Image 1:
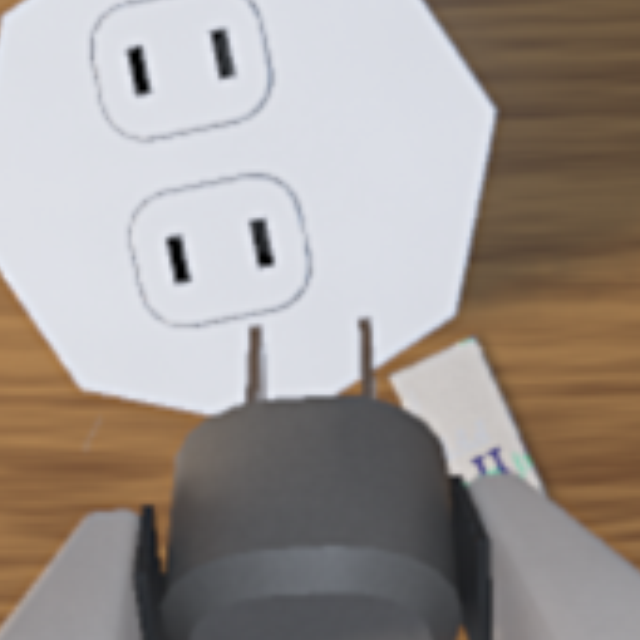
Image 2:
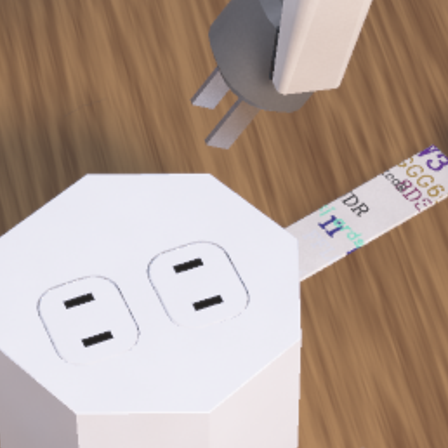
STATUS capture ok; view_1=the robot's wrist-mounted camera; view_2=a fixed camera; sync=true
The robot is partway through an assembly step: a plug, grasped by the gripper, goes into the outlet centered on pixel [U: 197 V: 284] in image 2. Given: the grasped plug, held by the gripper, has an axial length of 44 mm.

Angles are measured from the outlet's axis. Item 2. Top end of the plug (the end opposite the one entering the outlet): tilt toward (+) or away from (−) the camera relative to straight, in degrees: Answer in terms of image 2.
-6°
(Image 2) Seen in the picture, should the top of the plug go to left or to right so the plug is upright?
left
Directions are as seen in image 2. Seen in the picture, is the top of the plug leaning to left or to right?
right
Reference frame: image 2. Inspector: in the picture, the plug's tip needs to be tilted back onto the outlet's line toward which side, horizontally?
Right
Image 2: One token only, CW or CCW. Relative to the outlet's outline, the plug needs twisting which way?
CCW
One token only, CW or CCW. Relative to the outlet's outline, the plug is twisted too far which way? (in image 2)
CW
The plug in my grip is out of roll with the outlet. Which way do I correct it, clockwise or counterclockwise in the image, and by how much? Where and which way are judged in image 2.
Counterclockwise, by 6°.
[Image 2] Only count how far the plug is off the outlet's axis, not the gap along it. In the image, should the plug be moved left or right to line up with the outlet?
Left
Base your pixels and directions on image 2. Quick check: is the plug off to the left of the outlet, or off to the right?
It's off to the right.
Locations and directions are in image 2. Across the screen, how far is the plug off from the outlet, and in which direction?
3 mm to the right
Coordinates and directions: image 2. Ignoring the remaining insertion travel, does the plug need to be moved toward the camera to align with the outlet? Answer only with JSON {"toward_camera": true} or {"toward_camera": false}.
{"toward_camera": true}
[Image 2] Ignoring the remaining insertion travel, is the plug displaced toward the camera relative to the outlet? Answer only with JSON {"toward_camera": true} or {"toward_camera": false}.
{"toward_camera": false}
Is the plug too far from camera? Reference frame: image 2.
Yes
